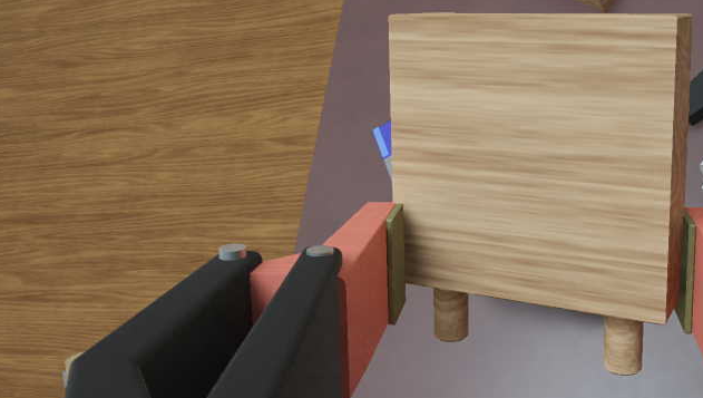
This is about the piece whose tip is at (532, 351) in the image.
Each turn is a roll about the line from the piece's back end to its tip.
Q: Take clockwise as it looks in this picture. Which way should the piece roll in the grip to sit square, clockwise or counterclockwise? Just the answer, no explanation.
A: counterclockwise
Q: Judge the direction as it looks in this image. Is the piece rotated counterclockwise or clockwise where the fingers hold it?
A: clockwise
